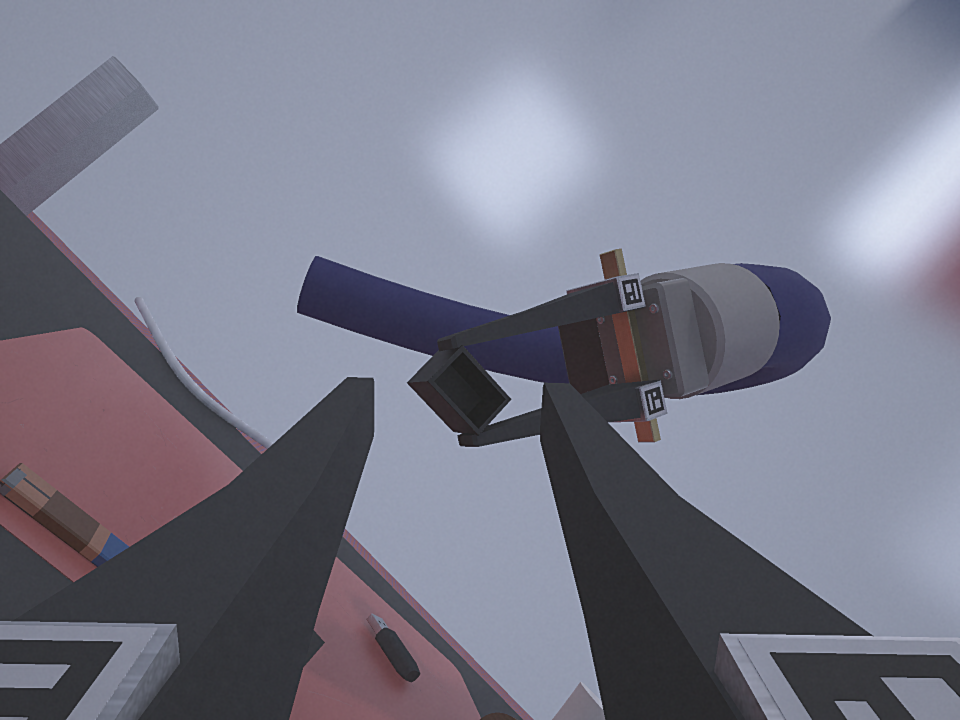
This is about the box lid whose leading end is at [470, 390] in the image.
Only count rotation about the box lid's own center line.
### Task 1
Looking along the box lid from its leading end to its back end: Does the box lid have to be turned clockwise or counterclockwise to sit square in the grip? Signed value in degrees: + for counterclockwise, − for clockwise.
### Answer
-31.8
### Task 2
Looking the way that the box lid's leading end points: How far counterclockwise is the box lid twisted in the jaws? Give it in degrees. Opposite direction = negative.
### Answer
-31.8
